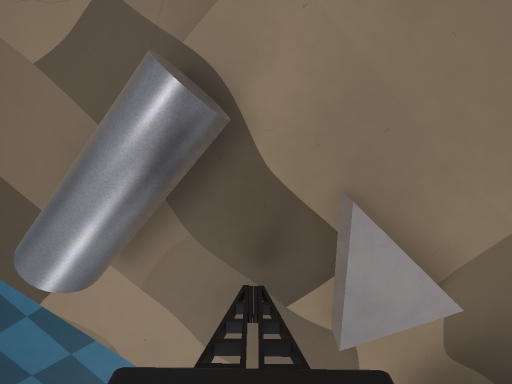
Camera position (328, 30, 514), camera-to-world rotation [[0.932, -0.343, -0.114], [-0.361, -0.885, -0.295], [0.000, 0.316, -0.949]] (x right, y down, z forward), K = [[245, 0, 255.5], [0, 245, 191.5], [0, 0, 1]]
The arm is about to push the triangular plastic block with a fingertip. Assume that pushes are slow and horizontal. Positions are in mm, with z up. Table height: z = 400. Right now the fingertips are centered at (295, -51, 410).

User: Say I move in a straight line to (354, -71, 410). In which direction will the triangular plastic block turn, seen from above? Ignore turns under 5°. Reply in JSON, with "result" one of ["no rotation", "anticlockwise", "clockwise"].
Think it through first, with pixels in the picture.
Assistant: The push goes from (253, 289) to (375, 286).
In the picture, it goes mostly right.
The center of mass is at (378, 283).
The push's line passes through the center of mass.
Pushing right, through the center of mass, slides it with almost no turn.
Answer: {"result": "no rotation"}

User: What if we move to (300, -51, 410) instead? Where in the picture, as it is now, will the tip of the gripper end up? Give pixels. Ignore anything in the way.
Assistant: (261, 287)

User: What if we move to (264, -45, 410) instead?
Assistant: (193, 298)

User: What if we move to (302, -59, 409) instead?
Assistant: (271, 296)
